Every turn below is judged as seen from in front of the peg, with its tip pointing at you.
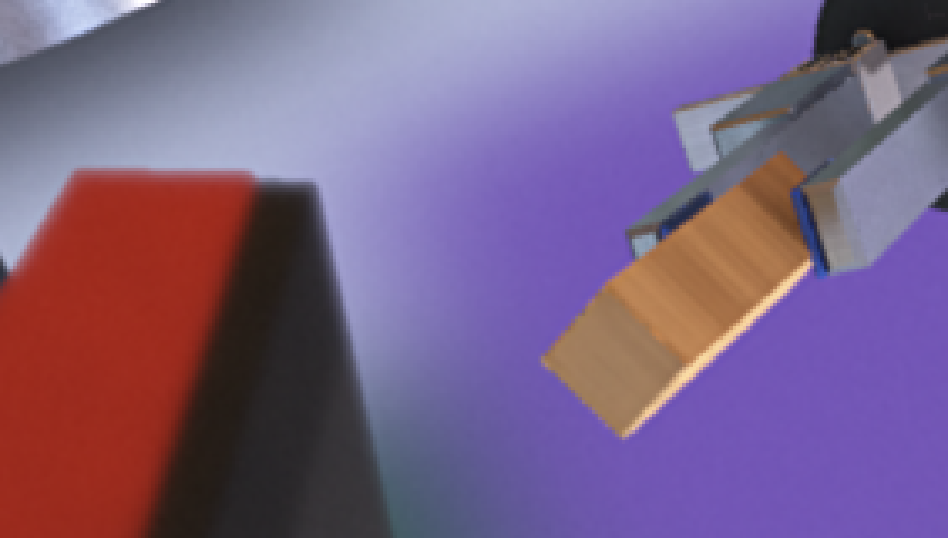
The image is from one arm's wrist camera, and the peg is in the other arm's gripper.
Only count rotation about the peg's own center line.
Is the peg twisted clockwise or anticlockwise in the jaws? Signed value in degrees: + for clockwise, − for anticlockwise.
-32
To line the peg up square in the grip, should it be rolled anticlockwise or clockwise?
Clockwise
